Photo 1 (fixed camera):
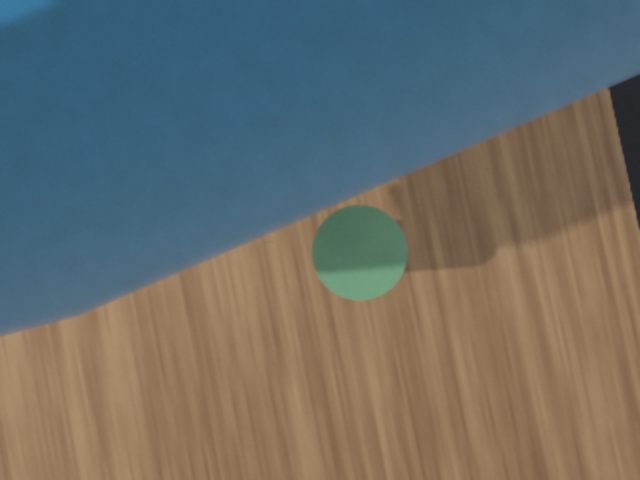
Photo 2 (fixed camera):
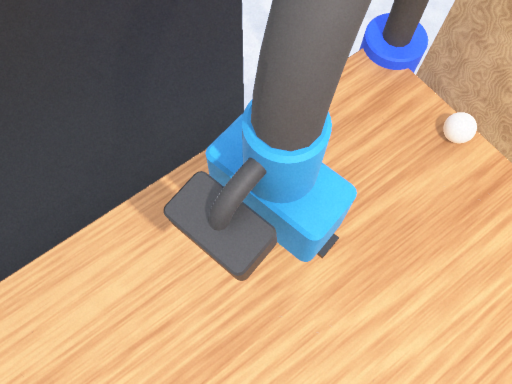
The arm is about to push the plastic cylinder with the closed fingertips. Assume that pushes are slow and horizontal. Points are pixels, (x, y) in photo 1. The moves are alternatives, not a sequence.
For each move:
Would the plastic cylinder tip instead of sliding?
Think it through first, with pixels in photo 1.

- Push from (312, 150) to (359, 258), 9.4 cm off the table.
Center of mass: (346, 252)
The push is 9.4 cm up, and the edge of the base is 1.3 cm past the center of mass.
Tipping takes table friction over about 0.1, and most tables have more.
Answer: Yes

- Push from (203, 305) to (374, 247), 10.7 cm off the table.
Center of mass: (346, 252)
The push is 10.7 cm up, and the edge of the base is 1.3 cm past the center of mass.
Tipping takes table friction over about 0.1, and most tables have more.
Answer: Yes
